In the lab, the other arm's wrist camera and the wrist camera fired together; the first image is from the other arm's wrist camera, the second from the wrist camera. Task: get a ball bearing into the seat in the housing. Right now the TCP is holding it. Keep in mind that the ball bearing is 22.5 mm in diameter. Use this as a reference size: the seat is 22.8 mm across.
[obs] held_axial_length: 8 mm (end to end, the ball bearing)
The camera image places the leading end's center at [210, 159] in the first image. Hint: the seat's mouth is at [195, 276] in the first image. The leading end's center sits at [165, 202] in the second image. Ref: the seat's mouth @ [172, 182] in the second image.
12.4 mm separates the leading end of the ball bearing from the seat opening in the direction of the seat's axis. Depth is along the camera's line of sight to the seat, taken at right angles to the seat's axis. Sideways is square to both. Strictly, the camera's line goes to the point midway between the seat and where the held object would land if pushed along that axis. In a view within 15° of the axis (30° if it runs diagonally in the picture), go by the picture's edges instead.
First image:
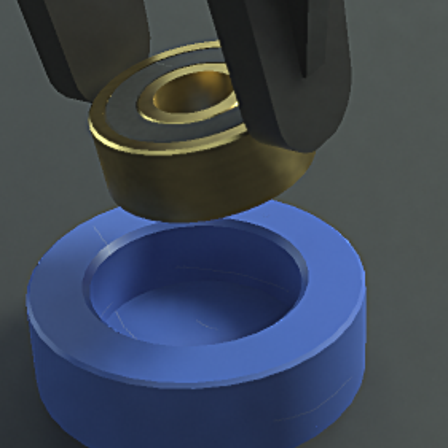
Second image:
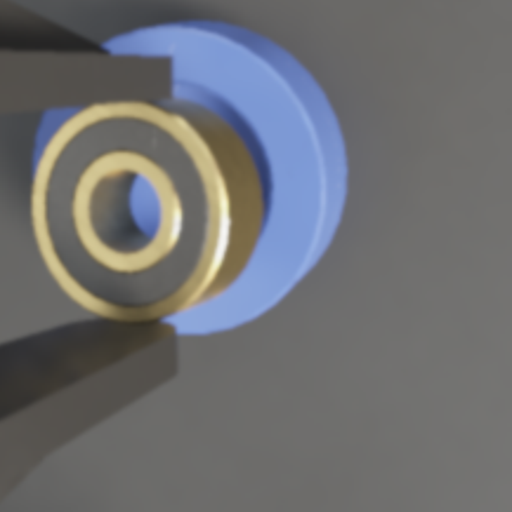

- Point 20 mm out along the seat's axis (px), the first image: [184, 110]
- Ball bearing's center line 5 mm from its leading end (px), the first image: [200, 119]
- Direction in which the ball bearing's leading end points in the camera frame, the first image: [0.21, 0.86, 0.46]
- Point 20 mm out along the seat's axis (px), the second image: [100, 220]
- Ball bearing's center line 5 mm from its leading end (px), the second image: [141, 207]
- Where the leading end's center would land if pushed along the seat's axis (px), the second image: [205, 180]
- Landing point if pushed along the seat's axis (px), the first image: [216, 258]
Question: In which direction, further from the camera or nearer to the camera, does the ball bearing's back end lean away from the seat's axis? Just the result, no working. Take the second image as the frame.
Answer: Further
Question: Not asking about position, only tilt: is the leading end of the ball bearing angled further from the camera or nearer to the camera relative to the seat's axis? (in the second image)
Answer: Nearer
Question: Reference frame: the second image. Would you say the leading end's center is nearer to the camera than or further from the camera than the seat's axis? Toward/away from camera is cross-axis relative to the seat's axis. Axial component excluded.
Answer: Nearer
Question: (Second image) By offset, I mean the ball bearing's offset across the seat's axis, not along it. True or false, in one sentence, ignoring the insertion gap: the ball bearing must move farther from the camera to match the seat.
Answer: True, it must move farther from the camera.
